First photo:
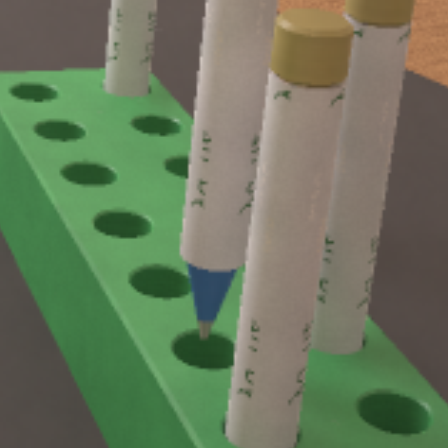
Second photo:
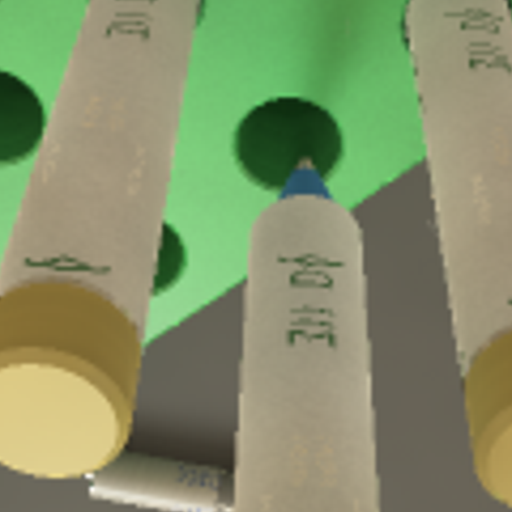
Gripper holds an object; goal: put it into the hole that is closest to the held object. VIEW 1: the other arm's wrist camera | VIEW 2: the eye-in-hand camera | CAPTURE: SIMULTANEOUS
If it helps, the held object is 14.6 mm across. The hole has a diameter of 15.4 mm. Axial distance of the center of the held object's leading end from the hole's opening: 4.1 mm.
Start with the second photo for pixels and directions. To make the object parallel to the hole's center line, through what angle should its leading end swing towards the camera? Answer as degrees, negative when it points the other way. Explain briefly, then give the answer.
Leading end at (305,162)
50 mm back along its center line: (305,383)
If it were straight, that would be at (305,383)
The difference has a component of 0.0 px further from the camera
At about 6.74 px/mm, that's 0.0 / 6.74 = 0.0 mm
Its rear end leans asin(0.0 / 50) = 0° that way
=> 0
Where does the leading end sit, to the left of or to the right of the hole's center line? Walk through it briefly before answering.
Leading end at (305,162), hole at (288,145)
Gap along the axis ≈ 4.1 mm
Pushed straight in, it lands at (305,148)
Its miss has a component of 16.2 px to the right
Scale that way ≈ 6.89 px/mm
Offset = 16.2 / 6.89 = 2.4 mm
=> Right
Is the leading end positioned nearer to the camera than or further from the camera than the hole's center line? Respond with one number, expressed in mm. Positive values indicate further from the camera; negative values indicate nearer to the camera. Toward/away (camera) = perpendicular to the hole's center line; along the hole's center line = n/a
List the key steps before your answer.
The second photo: leading end at (305,162), hole at (288,145)
The first photo: leading end at (203,337), hole at (207,348)
Let g be the gap along the axis, d the offset away from the second photo's camera, and s the offset to the right in the second photo
s ≈ 2.4 mm
In the second photo it looks 2.4 mm out along the axis: 0.49 g + 0.87 d - 0.01 s = 2.4
In the first photo it looks 2.4 mm out along the axis: 0.85 g + 0.14 d - 0.5 s = 2.4
Solving: g = 4.2 mm, d = 0.4 mm
=> 0.4
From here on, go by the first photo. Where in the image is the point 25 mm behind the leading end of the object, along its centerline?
(215,236)
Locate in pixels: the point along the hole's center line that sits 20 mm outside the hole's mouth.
(216,269)
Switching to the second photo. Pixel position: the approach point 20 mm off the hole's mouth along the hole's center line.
(287,219)
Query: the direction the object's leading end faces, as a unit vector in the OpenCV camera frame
[0.00, -0.40, 0.92]
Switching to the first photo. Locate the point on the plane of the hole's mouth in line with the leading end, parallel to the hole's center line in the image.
(202,353)
